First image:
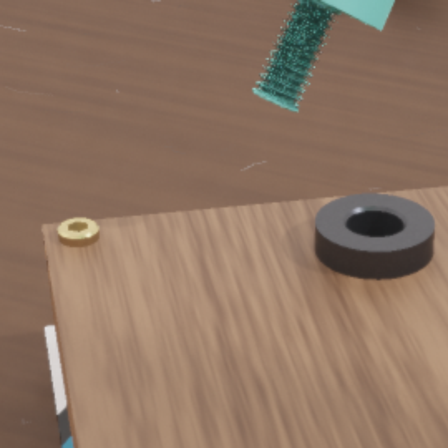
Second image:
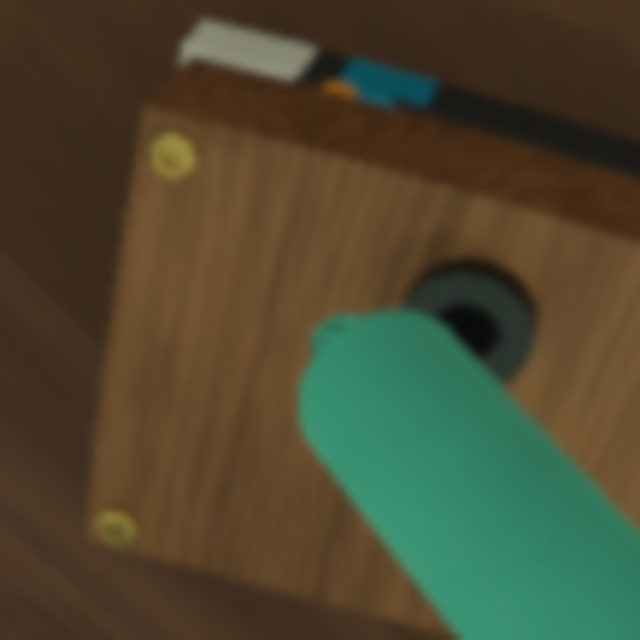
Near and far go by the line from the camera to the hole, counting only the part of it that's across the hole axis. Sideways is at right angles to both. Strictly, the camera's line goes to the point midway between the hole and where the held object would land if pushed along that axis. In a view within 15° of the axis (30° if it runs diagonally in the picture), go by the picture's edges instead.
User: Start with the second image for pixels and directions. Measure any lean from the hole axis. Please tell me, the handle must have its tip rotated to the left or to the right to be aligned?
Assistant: To the right.
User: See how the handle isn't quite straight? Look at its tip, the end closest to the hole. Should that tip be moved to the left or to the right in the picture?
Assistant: Right
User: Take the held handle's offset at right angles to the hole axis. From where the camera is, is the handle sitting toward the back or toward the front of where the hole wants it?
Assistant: front
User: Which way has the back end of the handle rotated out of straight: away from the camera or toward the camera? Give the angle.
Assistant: Toward the camera, 16°
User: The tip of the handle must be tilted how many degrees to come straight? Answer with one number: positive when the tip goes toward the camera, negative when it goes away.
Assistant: +16°
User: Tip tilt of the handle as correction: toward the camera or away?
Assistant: As correction, the tip should be tilted 16° toward the camera.
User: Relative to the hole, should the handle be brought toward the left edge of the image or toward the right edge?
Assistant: It should be brought toward the right edge.
